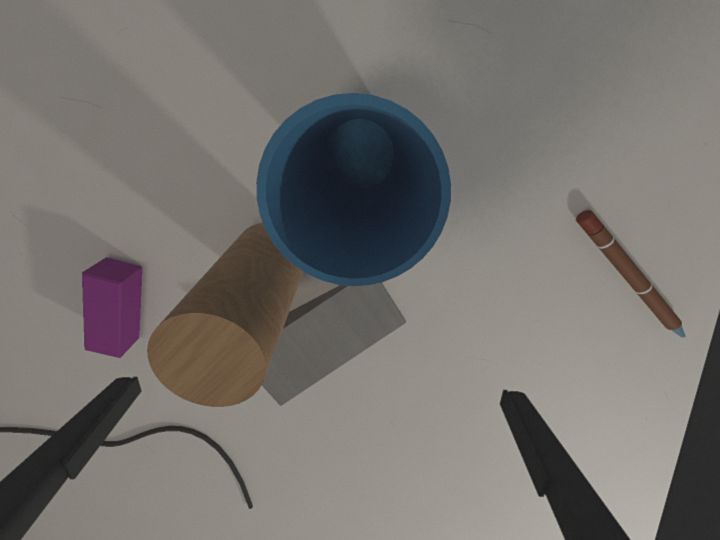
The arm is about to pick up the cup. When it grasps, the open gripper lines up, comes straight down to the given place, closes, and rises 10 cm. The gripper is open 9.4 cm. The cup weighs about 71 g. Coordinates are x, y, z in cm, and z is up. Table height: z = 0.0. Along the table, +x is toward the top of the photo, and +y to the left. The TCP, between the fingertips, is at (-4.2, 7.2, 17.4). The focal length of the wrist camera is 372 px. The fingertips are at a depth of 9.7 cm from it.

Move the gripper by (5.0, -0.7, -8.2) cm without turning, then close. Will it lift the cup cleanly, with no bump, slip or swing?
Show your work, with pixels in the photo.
Open fingertips: (239, 145) and (473, 152)
Their height above the table: 9.2 cm
Way in: clear.
The fingers overlap it by 2.1 cm from their tips.
Width at the pads: 6.4 cm
Once gripped, the pads press on it about 20° from head-on.
Weight: about 71 g
Center of mass: (357, 170), 1.6 cm horizontally from the middle of where it's gripped
The pads can hold that.
Answer: Yes.

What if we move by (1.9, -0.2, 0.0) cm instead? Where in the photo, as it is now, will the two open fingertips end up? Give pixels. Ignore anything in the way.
(126, 320) and (521, 334)

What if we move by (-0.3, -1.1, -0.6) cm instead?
(194, 377) and (531, 389)

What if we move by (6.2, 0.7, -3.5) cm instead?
(130, 121) and (471, 131)

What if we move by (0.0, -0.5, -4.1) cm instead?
(217, 304) and (479, 313)
